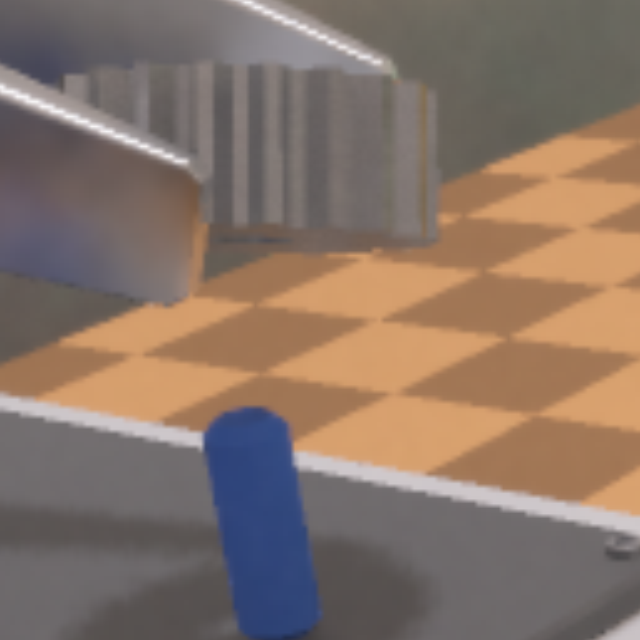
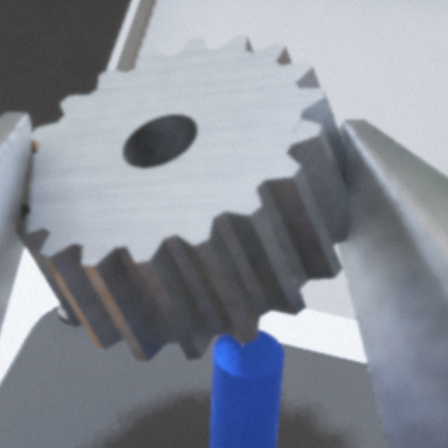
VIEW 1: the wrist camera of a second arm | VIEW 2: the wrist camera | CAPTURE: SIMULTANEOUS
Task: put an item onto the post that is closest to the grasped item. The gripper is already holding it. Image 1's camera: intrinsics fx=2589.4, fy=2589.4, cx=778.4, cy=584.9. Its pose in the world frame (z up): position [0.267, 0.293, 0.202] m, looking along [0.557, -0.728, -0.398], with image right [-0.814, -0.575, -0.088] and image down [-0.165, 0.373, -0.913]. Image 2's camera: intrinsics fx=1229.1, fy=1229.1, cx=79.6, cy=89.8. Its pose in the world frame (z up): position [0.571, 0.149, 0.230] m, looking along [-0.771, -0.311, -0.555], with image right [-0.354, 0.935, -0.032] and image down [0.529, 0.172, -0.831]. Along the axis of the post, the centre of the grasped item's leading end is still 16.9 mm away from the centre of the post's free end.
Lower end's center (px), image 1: (249, 240)
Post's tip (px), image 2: (249, 343)
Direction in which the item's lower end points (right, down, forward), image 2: [0.39, 0.76, 0.52]
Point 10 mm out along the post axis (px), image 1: (225, 323)
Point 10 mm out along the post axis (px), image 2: (253, 284)
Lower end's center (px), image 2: (205, 235)
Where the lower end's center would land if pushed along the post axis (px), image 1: (276, 397)
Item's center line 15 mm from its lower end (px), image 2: (160, 141)

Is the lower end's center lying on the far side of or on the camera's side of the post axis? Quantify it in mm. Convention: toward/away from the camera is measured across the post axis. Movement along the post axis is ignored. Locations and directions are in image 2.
Far side, 0.4 mm

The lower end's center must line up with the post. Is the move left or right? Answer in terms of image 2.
Right

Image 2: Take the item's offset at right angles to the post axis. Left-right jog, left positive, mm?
-5.9 mm
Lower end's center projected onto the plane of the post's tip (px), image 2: (202, 337)
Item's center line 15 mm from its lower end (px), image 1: (248, 90)

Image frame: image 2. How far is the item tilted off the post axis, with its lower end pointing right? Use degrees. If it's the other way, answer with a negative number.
21.1

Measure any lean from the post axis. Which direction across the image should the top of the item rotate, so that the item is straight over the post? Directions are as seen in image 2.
Right
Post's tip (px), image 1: (242, 416)

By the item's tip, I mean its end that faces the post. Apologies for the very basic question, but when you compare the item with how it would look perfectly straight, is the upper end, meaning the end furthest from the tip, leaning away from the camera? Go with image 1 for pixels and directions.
Yes

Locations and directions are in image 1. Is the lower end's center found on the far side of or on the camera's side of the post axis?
Far side

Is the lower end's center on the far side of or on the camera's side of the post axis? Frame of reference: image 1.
Far side
